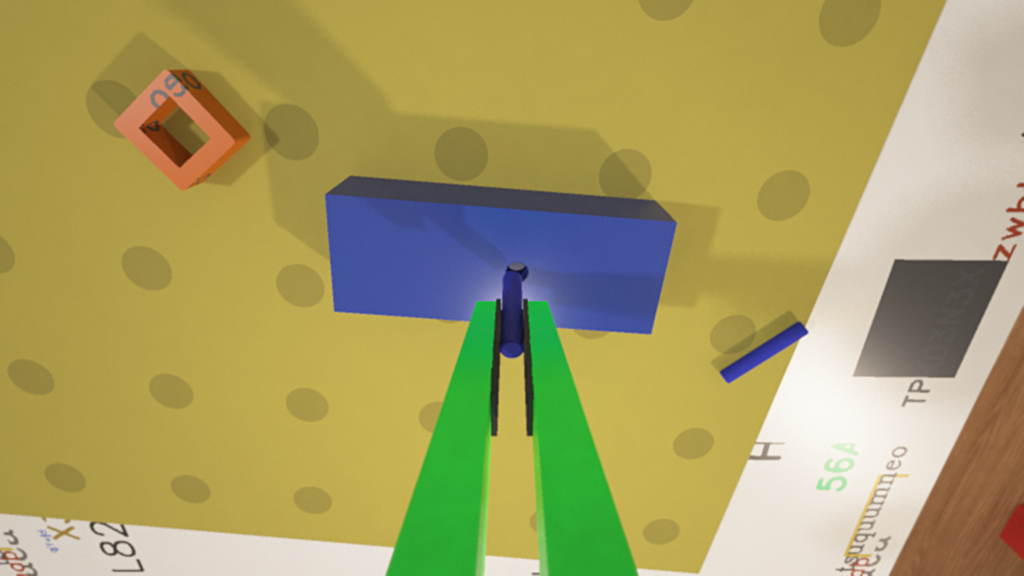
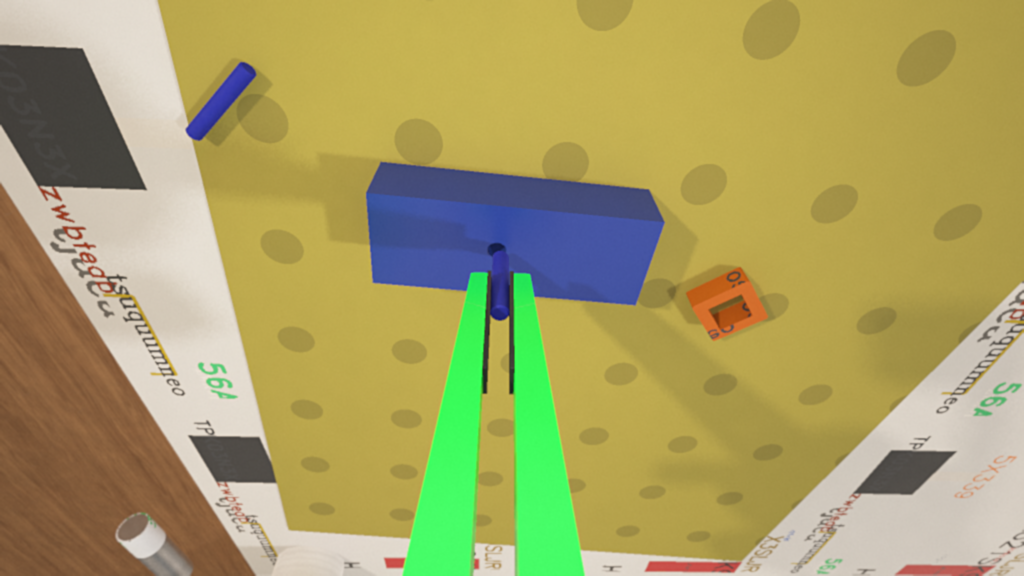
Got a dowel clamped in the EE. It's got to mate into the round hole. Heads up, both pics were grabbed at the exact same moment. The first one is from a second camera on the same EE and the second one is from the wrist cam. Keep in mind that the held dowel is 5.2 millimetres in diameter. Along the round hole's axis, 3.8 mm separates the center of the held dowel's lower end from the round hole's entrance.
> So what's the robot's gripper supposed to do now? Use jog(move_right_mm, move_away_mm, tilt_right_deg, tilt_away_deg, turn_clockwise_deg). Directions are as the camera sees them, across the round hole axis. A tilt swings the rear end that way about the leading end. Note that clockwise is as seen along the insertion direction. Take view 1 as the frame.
jog(1.3, -0.1, 0, -6, 0)
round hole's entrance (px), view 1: (516, 272)
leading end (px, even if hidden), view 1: (512, 278)
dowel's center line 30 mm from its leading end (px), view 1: (511, 345)
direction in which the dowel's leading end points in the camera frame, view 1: [0.00, -0.51, 0.86]
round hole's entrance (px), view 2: (496, 251)
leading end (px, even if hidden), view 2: (500, 257)
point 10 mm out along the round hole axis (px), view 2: (496, 269)
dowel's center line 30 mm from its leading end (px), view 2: (499, 310)
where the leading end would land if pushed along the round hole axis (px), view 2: (500, 250)
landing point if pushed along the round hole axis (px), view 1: (512, 272)
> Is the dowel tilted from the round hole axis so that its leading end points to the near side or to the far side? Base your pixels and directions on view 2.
far side
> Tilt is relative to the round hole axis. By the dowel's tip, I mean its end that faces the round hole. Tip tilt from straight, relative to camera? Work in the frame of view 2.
6° away from the camera.
